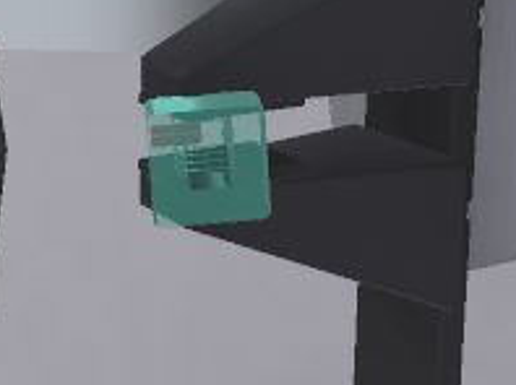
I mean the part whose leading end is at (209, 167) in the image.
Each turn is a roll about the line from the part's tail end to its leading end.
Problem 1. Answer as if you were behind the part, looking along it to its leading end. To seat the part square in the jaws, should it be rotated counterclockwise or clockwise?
counterclockwise
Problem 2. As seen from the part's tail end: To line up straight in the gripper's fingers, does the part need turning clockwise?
no
